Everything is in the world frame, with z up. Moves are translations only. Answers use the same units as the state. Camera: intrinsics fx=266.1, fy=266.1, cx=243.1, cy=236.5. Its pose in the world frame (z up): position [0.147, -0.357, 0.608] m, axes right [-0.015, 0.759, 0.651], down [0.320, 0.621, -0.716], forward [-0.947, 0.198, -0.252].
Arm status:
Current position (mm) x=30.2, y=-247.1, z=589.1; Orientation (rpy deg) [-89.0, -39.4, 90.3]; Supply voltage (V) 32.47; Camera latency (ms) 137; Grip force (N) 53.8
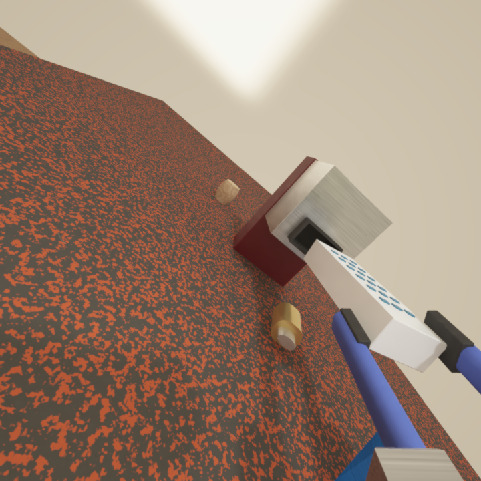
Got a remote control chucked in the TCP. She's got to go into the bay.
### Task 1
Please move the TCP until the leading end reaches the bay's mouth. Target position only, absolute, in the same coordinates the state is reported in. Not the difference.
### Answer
x=21.2, y=-257.0, z=589.8
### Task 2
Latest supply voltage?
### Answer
32.47 V
